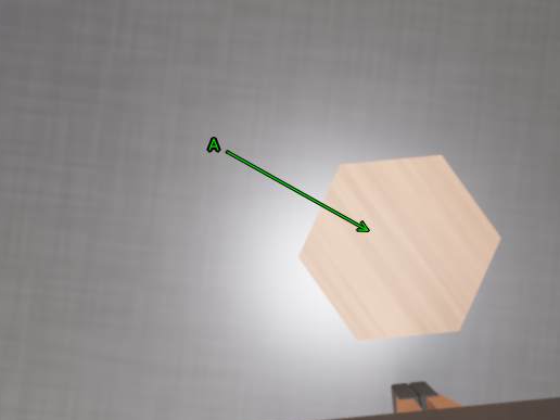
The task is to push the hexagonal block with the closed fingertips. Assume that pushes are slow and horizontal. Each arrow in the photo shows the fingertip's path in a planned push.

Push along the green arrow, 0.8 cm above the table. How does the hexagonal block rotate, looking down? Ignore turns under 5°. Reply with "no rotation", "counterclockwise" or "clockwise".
no rotation
